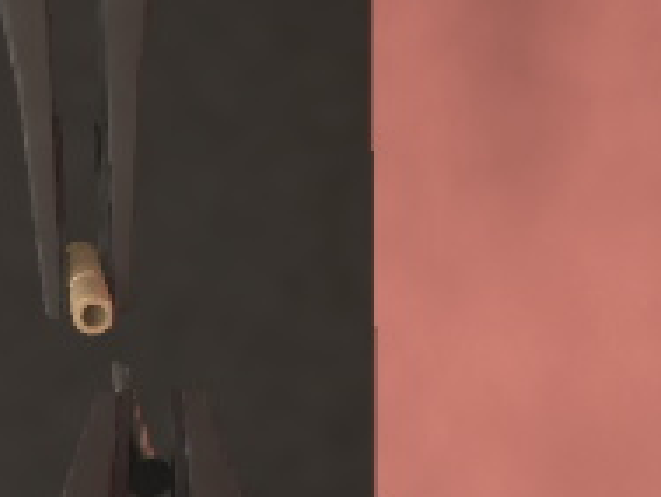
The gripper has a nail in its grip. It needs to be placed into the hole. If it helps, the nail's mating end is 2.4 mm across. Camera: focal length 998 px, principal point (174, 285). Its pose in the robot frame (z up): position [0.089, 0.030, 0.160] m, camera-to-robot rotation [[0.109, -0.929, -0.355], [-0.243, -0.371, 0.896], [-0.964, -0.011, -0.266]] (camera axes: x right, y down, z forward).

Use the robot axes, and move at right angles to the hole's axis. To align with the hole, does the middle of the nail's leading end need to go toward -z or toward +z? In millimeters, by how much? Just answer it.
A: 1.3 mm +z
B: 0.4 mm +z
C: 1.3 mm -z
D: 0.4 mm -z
A
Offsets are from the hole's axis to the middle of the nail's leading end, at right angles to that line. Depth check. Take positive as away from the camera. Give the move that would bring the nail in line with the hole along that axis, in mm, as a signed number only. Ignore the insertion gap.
+1.2
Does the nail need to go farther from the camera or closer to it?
Farther from the camera, by 1.2 mm.
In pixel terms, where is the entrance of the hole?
(94, 315)
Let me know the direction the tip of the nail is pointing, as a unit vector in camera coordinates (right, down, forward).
[-0.17, -0.36, 0.92]
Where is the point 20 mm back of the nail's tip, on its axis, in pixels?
(135, 427)
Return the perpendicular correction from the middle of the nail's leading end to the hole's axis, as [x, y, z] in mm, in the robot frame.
[-1.7, 0.0, 1.3]
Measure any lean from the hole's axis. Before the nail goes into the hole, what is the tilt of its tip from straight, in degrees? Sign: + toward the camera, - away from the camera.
+2.5°
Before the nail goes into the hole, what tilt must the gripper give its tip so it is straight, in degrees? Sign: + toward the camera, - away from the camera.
-2.5°
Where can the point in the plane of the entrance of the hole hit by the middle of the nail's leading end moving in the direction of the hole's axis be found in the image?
(102, 306)
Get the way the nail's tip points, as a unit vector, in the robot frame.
[-0.01, 1.00, -0.07]
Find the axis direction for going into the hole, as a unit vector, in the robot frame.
[-0.05, 0.99, -0.10]
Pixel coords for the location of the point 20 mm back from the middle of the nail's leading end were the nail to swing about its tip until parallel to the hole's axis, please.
(132, 421)
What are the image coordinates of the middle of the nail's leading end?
(116, 360)
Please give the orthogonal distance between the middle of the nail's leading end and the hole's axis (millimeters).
2.1
